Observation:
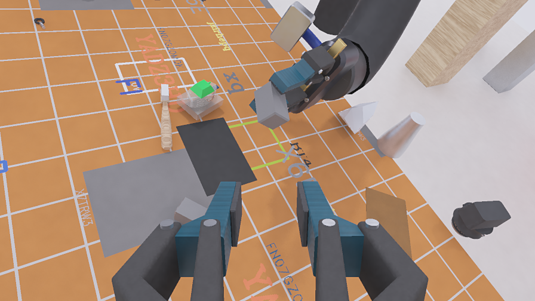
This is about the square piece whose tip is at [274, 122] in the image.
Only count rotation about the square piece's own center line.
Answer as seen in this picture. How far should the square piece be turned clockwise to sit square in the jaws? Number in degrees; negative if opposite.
-15
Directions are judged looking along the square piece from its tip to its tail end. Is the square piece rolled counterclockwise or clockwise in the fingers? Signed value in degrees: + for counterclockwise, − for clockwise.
-15
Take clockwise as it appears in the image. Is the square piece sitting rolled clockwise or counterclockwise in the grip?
clockwise
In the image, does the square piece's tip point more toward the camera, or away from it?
toward
